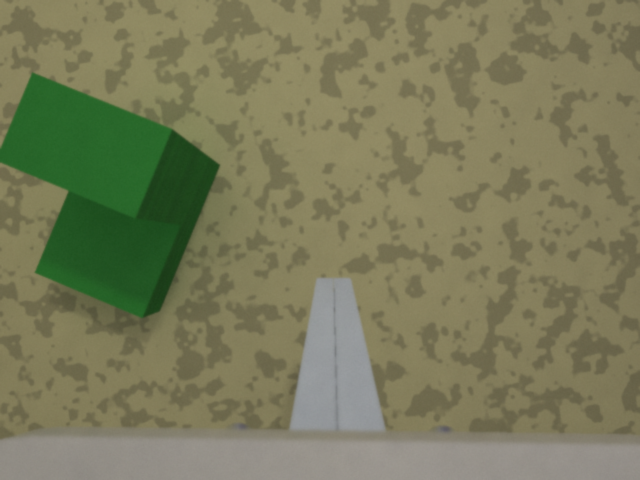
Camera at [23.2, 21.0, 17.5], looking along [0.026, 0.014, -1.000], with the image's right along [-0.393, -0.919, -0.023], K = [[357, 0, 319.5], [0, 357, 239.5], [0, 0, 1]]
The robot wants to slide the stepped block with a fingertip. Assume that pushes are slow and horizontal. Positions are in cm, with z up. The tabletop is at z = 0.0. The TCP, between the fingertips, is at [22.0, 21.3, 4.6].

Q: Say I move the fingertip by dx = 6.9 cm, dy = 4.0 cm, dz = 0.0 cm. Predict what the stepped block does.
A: It slides, and turns counterclockwise by about 10° (seen from above).
